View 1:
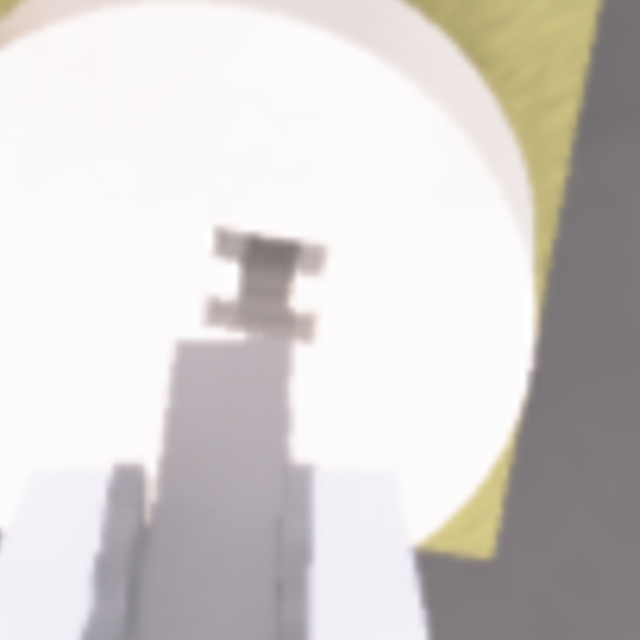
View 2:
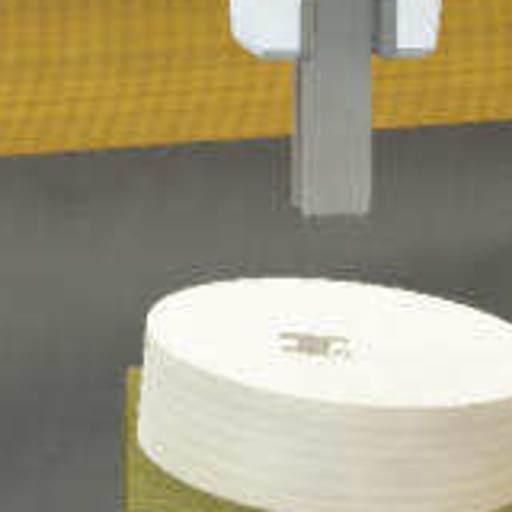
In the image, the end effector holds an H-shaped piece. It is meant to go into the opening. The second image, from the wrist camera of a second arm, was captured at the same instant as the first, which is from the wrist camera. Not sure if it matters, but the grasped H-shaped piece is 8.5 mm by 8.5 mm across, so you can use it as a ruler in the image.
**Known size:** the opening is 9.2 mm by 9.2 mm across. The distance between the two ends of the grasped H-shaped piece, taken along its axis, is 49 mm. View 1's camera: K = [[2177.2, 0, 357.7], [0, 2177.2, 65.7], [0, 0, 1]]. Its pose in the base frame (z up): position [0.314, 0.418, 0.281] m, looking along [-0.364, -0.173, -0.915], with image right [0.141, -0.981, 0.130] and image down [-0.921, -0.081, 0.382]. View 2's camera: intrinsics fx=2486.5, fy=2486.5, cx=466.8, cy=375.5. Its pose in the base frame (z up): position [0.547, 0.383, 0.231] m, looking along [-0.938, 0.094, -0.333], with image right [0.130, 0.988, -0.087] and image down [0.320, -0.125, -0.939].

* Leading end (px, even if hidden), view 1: (235,383)
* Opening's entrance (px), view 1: (263,287)
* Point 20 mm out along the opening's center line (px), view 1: (229,412)
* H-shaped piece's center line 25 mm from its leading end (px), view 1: (215,618)
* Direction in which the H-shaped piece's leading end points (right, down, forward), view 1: [0.00, -0.45, 0.89]
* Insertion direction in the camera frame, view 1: [0.08, -0.36, 0.93]
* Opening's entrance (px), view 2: (314,344)
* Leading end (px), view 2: (330,211)
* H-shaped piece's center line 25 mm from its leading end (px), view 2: (331,18)
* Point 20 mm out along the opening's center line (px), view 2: (331,198)
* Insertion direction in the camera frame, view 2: [-0.13, 0.94, 0.30]
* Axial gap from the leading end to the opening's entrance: 18.7 mm
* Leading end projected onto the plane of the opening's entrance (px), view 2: (315,348)
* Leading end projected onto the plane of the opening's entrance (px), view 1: (267,268)

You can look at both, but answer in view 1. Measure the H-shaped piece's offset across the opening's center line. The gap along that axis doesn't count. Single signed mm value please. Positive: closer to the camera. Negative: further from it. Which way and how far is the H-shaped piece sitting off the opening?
1.7

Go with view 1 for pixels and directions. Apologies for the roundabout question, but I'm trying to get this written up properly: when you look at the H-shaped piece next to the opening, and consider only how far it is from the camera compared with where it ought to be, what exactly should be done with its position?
Move it farther from the camera

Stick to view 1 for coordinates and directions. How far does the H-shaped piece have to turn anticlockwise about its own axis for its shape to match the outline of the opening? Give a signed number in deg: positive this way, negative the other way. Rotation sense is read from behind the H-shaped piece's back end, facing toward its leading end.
-8

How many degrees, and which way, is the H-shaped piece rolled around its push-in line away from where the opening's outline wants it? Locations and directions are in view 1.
8° counterclockwise.

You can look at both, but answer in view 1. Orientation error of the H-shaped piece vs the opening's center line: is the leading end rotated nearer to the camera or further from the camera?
Nearer

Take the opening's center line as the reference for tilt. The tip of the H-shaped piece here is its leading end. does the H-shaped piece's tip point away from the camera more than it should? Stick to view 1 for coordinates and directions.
no

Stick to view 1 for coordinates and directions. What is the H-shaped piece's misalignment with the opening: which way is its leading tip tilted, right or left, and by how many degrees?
Left, 6 degrees

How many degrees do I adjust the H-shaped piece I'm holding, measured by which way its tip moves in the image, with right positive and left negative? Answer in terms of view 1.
6°
